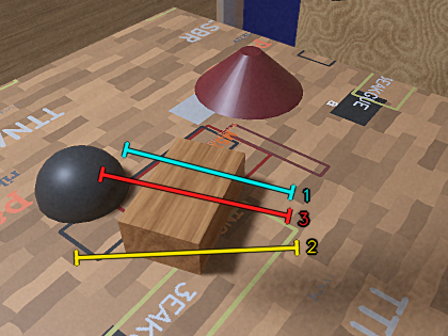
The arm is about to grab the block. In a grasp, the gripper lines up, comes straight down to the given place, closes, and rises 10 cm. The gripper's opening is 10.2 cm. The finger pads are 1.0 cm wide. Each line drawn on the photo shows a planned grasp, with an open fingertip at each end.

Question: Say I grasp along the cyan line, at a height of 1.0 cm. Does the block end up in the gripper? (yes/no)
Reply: yes
